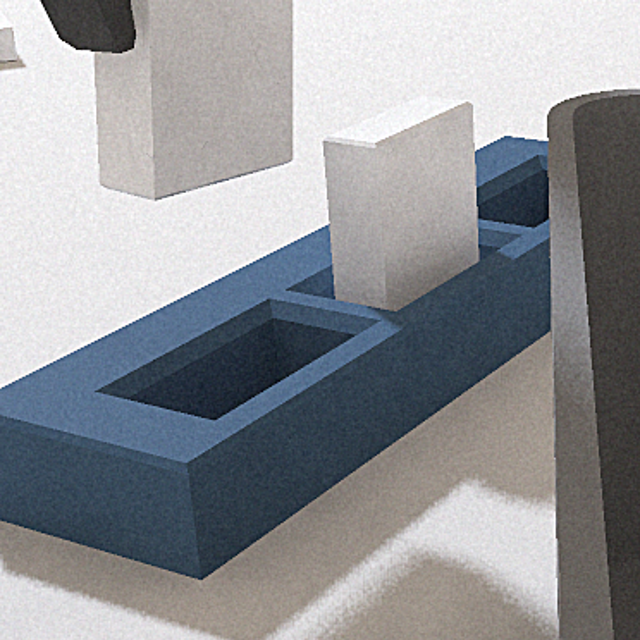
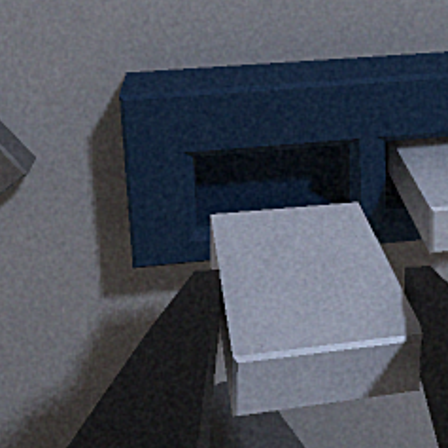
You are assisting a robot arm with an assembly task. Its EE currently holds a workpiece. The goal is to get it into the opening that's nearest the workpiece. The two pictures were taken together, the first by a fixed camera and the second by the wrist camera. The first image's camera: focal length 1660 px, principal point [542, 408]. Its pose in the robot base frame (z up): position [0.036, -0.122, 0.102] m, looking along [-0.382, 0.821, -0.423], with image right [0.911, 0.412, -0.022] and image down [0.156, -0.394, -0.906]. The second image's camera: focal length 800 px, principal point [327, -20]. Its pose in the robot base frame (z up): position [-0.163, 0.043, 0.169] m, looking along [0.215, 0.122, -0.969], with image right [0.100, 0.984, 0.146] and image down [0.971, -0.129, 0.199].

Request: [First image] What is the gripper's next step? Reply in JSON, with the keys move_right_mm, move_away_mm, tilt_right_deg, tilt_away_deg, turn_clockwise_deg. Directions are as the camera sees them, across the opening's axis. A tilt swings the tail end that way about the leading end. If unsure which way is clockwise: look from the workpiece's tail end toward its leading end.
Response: {"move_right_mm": 3.1, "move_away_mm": -2.8, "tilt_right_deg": -5, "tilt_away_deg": -1, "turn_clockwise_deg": -3}
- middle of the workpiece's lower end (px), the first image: [200, 175]
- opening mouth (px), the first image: [244, 354]
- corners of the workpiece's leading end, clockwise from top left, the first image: [106, 188], [241, 152], [287, 163], [154, 201]
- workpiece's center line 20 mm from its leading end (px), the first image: [197, 18]
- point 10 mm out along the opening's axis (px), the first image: [236, 284]
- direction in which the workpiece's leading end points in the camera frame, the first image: [-0.06, 0.92, 0.39]
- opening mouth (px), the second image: [274, 189]
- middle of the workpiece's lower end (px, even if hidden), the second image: [284, 230]
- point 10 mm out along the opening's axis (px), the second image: [278, 213]
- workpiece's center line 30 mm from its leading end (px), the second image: [320, 345]
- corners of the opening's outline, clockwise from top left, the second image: [192, 161], [350, 148], [351, 217], [196, 232]
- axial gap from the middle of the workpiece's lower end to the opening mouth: 24.2 mm
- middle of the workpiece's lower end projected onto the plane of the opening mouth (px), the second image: [273, 171]
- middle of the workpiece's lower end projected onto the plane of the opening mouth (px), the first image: [219, 348]
